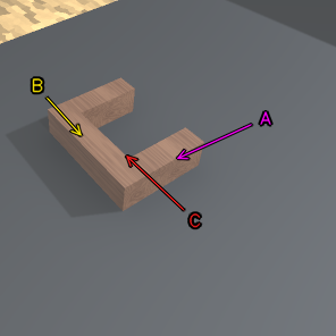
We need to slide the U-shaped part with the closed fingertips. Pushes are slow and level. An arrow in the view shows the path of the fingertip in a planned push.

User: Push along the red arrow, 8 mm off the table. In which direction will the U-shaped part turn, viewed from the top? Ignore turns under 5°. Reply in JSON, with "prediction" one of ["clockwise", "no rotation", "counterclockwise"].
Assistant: {"prediction": "no rotation"}
